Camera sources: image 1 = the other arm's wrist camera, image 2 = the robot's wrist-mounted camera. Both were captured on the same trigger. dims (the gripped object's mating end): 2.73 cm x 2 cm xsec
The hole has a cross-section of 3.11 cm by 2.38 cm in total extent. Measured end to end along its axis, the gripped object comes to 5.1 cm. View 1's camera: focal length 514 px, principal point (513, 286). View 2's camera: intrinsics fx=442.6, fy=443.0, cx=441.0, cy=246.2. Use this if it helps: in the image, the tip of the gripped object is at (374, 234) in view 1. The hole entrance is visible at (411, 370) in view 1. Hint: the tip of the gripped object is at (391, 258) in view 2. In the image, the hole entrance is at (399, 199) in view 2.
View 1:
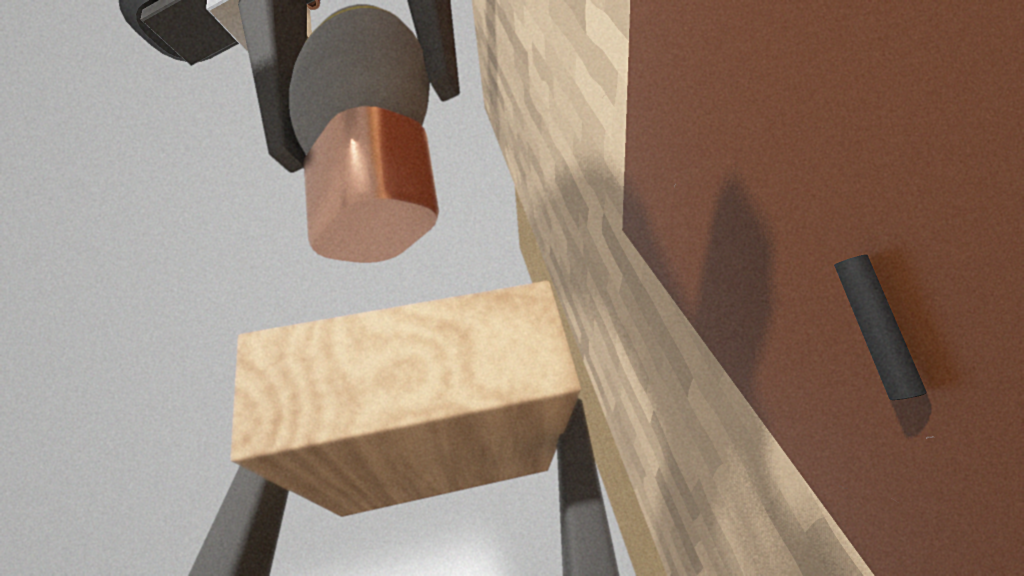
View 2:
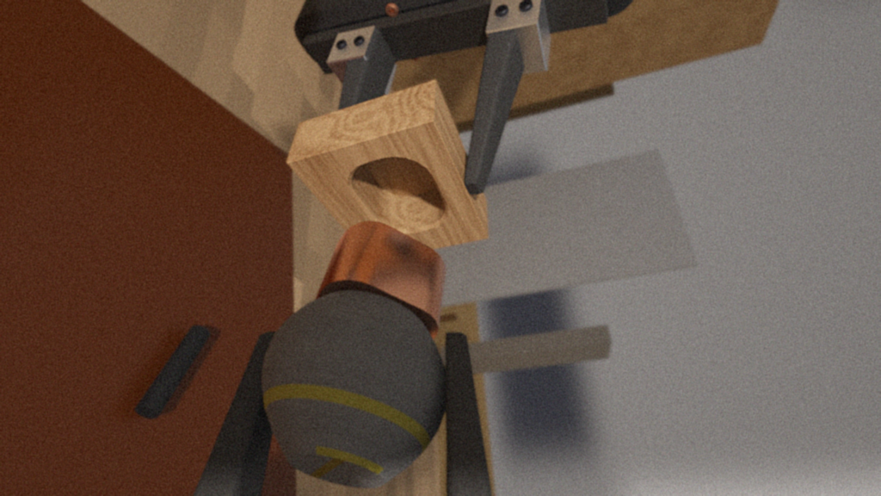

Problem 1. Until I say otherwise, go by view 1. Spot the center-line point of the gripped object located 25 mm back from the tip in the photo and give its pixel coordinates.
(362, 128)
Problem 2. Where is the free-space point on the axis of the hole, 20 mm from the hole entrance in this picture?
(399, 278)
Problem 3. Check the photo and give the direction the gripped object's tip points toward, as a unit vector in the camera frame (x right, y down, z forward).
[0.19, 0.92, -0.33]
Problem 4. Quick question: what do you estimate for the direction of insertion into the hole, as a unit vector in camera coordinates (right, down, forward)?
[0.21, 0.84, -0.50]
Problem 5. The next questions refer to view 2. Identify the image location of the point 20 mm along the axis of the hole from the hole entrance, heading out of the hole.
(393, 253)
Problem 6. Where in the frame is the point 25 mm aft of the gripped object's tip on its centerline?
(369, 343)
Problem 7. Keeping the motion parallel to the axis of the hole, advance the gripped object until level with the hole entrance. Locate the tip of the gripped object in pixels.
(400, 181)
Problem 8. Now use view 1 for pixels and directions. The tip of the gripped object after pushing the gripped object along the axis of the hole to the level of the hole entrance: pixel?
(386, 359)
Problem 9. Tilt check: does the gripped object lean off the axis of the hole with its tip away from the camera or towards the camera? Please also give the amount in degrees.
11 degrees away
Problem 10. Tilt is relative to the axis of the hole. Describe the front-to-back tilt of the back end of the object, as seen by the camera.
Leaning toward the camera
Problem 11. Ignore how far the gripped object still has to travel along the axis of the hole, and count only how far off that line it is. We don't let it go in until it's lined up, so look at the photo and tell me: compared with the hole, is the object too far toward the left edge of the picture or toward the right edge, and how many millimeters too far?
Toward the left edge, 4.0 mm
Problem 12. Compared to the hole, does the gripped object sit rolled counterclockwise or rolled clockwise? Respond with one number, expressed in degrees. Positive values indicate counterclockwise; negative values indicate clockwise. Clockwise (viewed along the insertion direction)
38
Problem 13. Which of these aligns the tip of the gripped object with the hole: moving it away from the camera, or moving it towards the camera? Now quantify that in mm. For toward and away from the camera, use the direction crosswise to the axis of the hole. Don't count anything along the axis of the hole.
6.3 mm away
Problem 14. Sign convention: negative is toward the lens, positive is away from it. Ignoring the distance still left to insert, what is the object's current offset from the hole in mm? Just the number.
-6.3
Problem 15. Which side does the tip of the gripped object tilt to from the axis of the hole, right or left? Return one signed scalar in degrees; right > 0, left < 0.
0
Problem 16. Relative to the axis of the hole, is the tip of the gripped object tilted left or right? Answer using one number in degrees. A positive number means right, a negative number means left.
0
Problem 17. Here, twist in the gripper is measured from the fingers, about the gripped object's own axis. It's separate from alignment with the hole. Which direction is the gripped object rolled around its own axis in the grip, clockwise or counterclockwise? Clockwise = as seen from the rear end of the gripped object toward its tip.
Clockwise
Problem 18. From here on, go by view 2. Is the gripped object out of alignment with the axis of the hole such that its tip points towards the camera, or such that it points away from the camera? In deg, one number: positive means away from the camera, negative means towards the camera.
9
